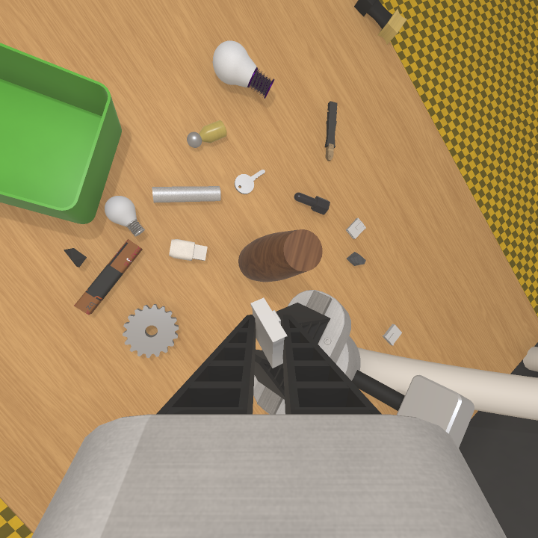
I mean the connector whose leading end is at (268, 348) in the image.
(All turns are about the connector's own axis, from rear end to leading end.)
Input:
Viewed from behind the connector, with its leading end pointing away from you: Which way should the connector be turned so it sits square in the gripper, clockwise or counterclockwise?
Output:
clockwise
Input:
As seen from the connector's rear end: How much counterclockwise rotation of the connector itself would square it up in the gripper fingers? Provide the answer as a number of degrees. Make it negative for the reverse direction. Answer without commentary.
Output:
-27
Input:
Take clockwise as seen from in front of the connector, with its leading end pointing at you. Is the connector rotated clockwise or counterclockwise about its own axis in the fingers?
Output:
clockwise
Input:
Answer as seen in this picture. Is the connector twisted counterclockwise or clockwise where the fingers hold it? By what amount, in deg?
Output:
counterclockwise, 27 degrees
